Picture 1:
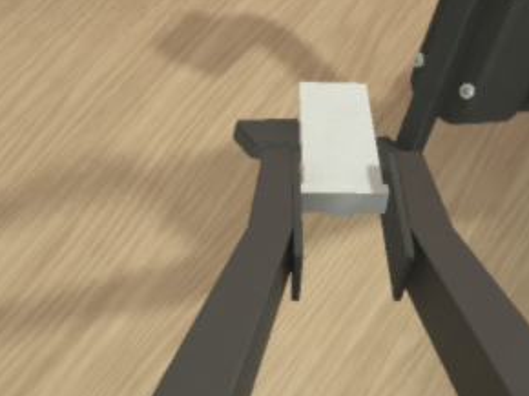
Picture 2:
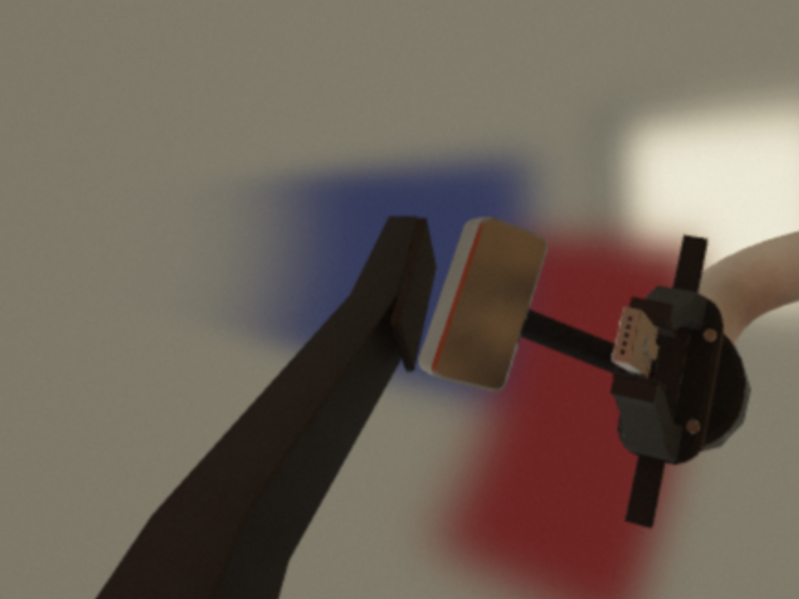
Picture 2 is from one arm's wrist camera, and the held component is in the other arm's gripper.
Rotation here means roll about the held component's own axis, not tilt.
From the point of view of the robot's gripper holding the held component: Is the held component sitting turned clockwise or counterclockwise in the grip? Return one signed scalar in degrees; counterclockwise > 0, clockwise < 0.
0.0
